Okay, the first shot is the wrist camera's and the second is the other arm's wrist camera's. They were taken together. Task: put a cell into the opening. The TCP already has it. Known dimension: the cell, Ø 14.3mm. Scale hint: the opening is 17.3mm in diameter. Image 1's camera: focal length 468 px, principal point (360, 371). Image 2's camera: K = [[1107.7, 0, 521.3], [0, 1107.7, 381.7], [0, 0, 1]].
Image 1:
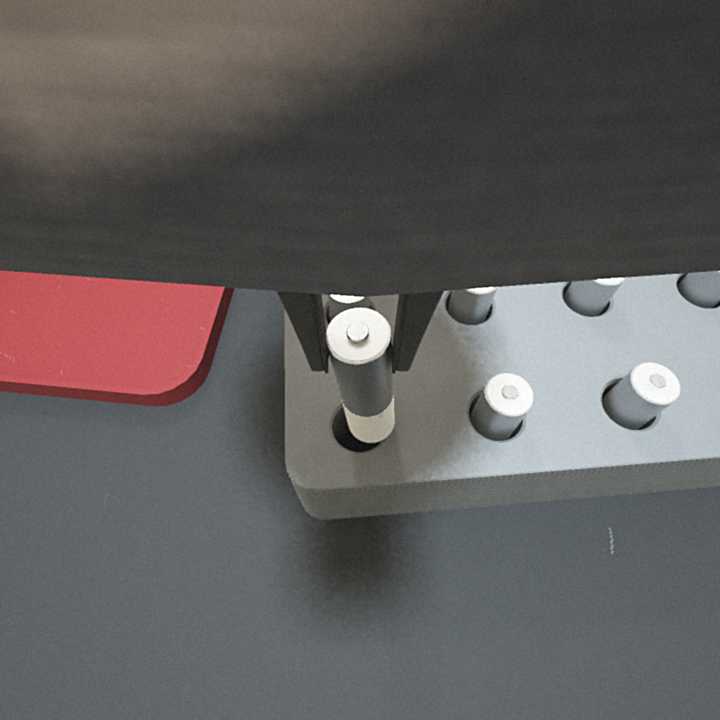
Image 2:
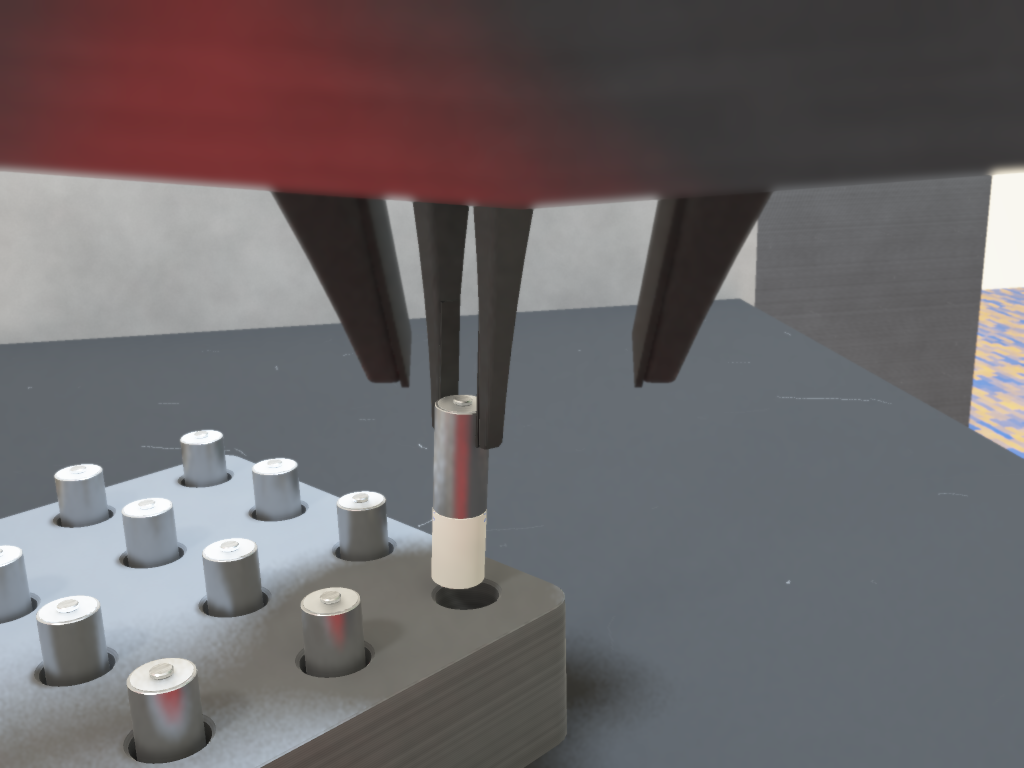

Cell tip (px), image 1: (371, 421)
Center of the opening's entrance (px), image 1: (359, 425)
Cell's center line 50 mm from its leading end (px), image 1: (358, 334)
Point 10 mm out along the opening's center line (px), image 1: (359, 412)
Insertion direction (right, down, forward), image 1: [0.00, 0.49, 0.87]
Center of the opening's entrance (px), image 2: (466, 592)
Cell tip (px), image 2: (457, 577)
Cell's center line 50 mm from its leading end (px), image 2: (462, 403)
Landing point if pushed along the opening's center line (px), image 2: (458, 588)
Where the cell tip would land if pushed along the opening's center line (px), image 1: (371, 425)
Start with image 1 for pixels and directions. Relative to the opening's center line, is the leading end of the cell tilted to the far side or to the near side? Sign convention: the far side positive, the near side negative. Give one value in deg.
1.4
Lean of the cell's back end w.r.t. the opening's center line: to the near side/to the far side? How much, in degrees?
Near side, 1.4°
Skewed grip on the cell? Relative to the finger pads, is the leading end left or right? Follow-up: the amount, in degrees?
Right, 4.5°
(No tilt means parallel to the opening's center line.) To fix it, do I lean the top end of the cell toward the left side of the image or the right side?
Right side
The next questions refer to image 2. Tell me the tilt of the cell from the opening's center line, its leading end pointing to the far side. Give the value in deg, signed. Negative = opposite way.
2.8
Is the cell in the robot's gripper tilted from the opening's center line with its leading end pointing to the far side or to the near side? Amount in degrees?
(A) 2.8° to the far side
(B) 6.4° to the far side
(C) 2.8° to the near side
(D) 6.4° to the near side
A
